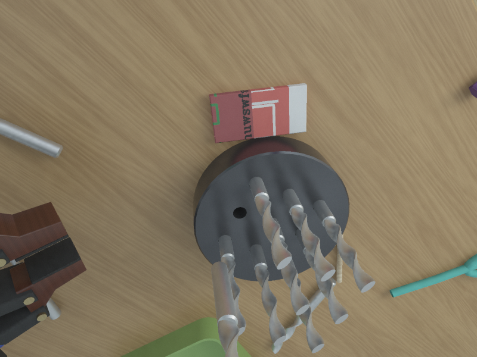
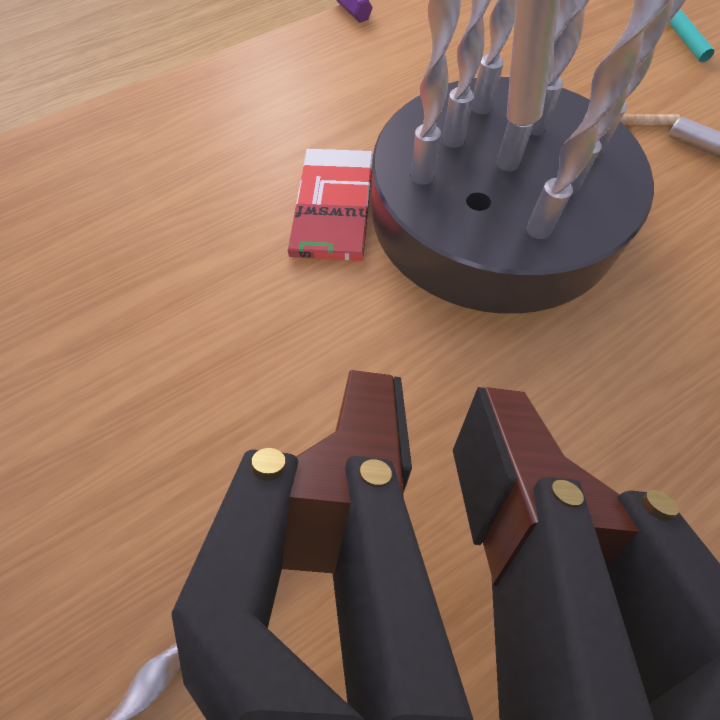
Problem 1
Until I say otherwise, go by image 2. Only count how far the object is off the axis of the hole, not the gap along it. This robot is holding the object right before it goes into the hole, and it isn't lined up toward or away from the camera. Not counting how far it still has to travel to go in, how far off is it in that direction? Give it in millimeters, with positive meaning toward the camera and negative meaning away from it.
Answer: +16 mm
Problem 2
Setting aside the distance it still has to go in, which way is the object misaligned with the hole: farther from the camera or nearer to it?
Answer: Nearer
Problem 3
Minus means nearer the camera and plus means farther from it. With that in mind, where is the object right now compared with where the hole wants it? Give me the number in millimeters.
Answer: -16 mm
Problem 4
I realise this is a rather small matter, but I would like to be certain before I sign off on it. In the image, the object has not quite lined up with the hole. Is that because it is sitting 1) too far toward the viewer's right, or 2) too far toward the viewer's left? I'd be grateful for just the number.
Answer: 1
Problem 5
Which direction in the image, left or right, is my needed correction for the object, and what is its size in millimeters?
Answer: Left, 5 mm
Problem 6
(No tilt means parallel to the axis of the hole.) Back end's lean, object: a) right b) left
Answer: b
